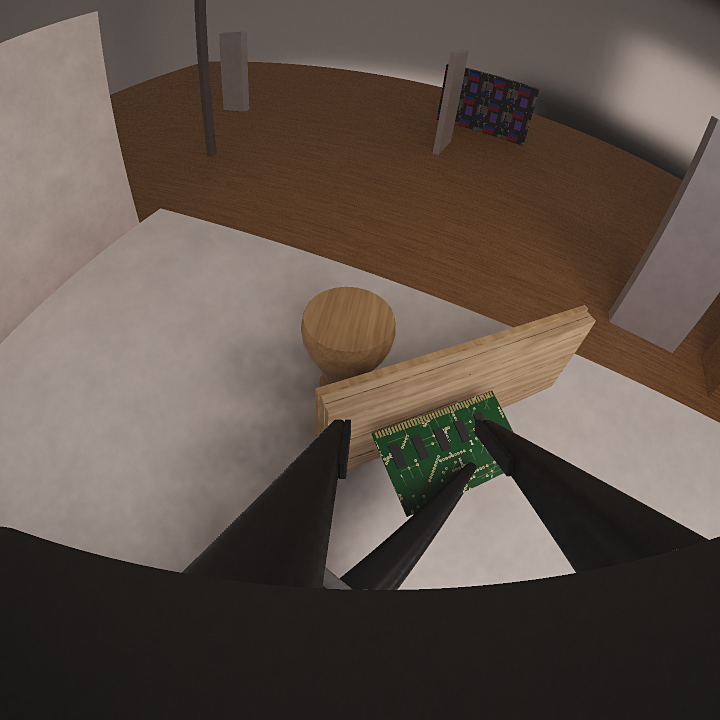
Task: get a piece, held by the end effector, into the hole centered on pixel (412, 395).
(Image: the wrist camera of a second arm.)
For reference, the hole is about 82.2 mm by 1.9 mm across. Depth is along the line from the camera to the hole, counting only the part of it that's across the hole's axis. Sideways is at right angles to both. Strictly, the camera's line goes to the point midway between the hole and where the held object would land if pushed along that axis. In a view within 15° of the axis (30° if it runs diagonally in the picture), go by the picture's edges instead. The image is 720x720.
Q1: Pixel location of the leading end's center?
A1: [436, 410]
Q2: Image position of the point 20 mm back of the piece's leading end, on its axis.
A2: [450, 441]
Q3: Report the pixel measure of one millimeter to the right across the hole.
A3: 1.8
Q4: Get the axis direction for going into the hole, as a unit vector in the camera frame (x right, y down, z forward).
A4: [-0.40, -0.73, 0.55]
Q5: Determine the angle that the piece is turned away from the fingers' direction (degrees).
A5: 66
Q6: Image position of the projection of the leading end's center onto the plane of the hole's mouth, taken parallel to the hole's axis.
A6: [427, 396]
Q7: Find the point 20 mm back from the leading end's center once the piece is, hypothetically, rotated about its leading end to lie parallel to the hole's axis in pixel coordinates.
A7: [453, 439]
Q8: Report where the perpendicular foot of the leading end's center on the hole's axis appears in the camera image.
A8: [420, 410]
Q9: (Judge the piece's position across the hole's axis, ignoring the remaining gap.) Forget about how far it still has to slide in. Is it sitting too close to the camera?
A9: No
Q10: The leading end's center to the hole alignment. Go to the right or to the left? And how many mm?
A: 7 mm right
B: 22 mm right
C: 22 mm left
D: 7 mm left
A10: D
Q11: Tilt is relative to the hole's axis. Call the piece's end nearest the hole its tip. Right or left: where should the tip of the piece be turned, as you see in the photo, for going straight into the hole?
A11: left
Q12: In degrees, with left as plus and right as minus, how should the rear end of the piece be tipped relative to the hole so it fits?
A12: -6°
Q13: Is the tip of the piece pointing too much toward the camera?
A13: Yes
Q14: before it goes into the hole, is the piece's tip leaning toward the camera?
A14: yes
